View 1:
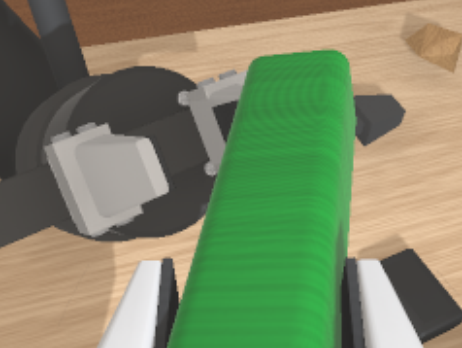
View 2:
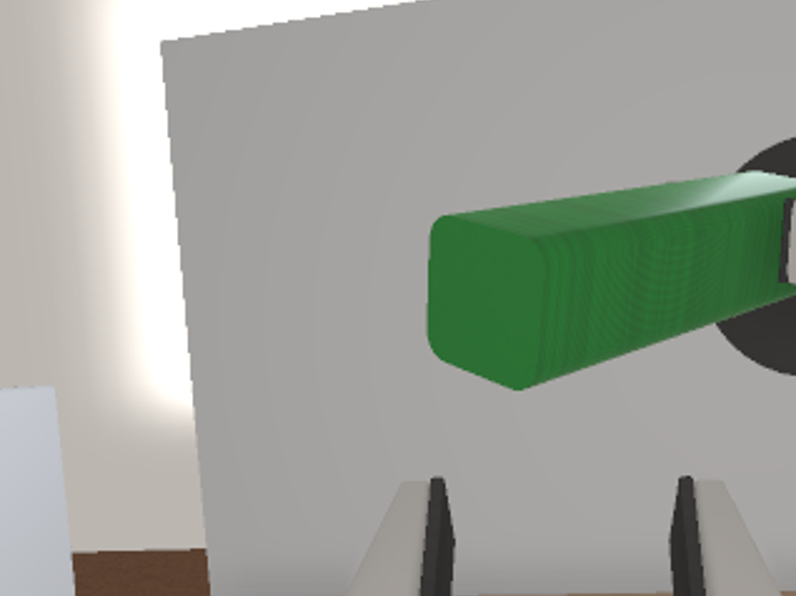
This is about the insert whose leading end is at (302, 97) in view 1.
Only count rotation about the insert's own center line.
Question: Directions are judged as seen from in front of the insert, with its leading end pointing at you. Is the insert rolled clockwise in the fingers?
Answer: Yes
